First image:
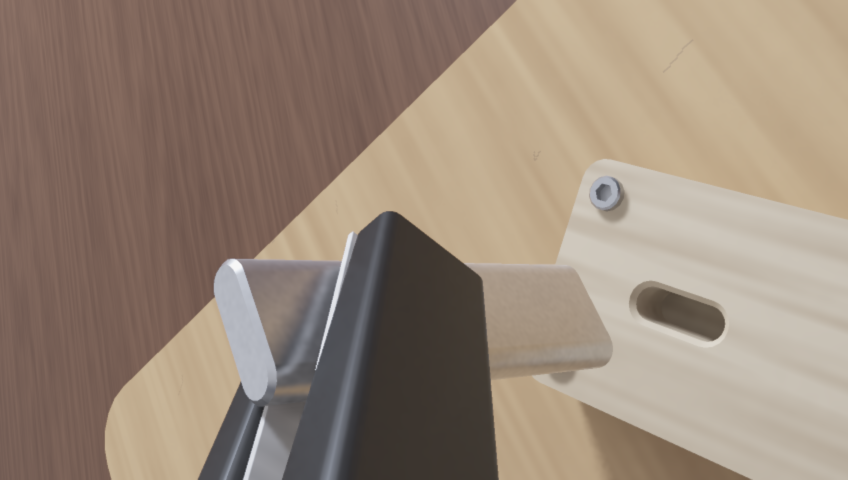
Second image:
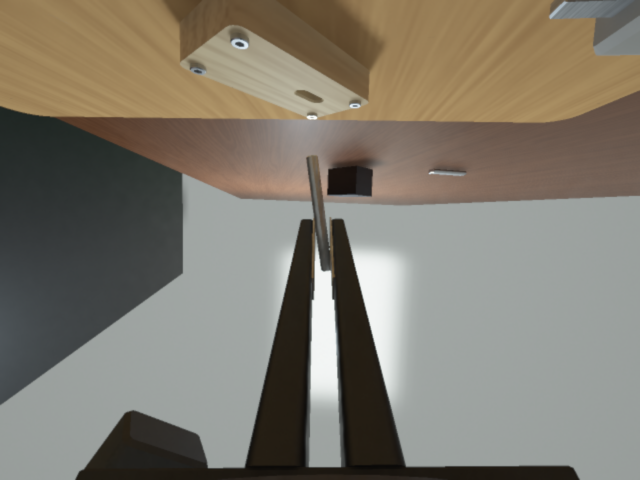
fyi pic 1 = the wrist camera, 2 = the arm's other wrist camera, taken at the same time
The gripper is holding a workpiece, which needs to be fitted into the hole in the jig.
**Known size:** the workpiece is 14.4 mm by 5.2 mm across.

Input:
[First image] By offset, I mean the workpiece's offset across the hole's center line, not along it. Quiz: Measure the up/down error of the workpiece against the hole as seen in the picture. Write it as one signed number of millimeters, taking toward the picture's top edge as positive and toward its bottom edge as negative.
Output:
-2.1 mm

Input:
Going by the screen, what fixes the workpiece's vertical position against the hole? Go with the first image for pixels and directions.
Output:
Bring it higher

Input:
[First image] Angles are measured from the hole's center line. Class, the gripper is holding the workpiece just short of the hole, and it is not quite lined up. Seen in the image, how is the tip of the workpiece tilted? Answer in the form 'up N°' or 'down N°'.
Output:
up 6°

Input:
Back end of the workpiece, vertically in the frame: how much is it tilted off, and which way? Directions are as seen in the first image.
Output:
6°, down

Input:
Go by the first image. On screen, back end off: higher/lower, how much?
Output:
Lower, 6°

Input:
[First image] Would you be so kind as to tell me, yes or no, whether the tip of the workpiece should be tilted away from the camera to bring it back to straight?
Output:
Yes

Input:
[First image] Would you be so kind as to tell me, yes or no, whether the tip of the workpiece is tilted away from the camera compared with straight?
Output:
No

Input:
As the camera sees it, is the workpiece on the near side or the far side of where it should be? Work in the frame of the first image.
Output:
the far side

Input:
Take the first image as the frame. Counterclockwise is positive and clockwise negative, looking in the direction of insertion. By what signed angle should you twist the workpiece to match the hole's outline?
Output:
+41°

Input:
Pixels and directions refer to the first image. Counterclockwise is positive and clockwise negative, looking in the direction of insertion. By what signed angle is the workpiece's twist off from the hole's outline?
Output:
-41°

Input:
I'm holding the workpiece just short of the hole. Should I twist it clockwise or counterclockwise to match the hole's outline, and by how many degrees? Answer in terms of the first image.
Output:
Counterclockwise, 41 degrees.
